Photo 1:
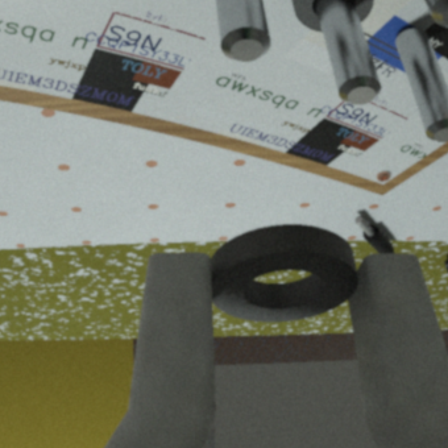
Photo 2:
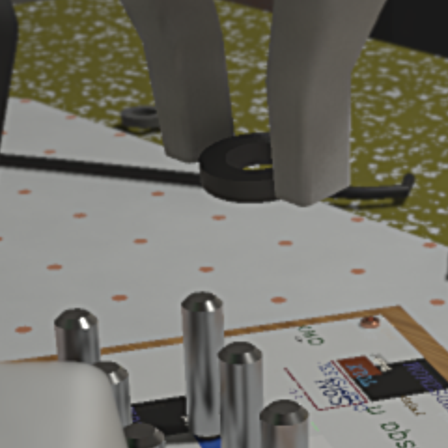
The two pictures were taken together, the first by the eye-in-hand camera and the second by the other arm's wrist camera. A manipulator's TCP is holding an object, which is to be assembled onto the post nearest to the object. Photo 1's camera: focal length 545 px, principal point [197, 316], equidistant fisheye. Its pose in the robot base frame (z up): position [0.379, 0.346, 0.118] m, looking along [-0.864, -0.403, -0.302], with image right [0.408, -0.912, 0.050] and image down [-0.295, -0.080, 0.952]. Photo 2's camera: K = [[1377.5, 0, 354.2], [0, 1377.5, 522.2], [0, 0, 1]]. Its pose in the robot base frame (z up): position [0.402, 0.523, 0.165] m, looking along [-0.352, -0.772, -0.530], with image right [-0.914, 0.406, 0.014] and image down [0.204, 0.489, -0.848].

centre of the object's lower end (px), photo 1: [281, 264]
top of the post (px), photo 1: [246, 50]
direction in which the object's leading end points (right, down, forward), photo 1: [-0.02, -0.91, 0.42]
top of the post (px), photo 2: [284, 406]
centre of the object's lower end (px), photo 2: [259, 178]
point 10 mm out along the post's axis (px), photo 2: [283, 358]
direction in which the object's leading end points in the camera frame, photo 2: [0.05, 0.78, 0.62]
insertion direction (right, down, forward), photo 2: [-0.01, 0.85, 0.53]
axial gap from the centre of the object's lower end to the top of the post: 45.4 mm
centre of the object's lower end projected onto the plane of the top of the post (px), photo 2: [264, 415]
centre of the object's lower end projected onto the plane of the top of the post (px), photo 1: [249, 30]
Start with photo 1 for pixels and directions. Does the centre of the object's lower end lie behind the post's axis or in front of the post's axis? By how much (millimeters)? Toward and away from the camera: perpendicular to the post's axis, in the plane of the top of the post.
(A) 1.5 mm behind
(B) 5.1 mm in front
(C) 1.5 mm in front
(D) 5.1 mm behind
B
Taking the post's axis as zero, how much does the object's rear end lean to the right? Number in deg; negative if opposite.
0
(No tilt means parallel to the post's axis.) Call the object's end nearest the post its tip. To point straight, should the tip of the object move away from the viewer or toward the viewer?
toward
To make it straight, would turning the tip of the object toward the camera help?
Yes
